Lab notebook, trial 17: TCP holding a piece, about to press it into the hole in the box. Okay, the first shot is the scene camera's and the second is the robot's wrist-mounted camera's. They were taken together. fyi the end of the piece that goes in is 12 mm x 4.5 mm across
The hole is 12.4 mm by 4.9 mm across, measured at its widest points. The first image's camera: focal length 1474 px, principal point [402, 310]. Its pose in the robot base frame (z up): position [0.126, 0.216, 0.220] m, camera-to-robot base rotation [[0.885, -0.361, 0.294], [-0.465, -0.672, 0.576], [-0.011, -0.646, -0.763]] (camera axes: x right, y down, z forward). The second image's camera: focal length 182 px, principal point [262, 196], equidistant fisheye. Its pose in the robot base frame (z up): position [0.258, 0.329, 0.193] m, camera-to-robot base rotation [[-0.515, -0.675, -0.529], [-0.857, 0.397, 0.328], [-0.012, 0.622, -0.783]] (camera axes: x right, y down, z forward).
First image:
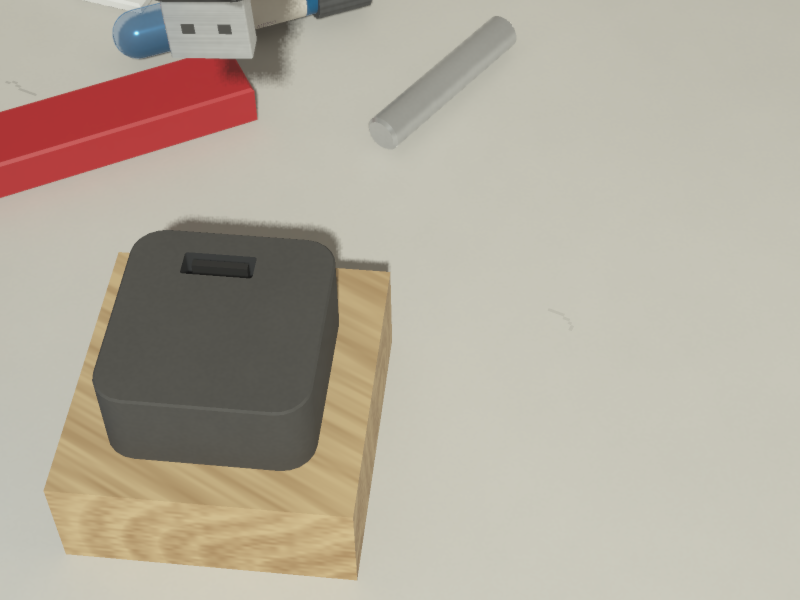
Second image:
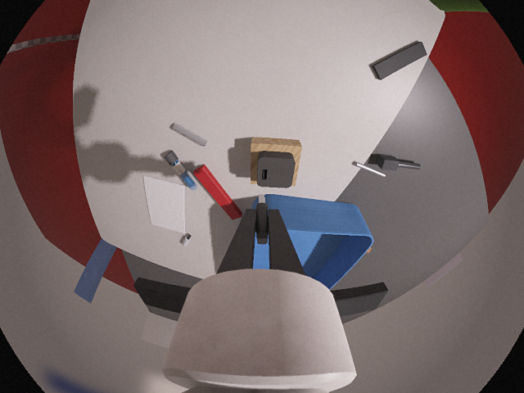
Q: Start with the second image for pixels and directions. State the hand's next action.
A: Swing the piece's back end 2° closer to the camera, pivoting on its tip. Twist it 2° clockwise, as seen from its back end. Shift the piece 2.4 mm right and 3.9 mm farther from the camera. Then slide it straight in.
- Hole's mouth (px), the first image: [218, 265]
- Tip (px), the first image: [214, 49]
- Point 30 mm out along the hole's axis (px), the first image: [197, 133]
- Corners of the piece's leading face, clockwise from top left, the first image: [176, 38], [257, 39], [253, 59], [171, 59]
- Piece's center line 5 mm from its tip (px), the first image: [209, 22]
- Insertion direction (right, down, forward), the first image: [0.01, 0.65, 0.76]
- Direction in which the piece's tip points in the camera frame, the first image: [0.05, 0.62, 0.78]
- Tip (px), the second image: [261, 199]
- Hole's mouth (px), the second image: [264, 174]
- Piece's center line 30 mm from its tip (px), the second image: [262, 228]
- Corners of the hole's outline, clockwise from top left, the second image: [262, 169], [267, 169], [266, 179], [261, 179]
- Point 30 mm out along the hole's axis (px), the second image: [264, 192]
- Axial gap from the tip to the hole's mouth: 44.7 mm
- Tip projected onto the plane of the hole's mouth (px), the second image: [262, 171]
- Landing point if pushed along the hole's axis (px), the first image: [243, 255]

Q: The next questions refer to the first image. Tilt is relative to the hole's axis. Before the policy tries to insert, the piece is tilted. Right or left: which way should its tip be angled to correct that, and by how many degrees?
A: Left, 2 degrees
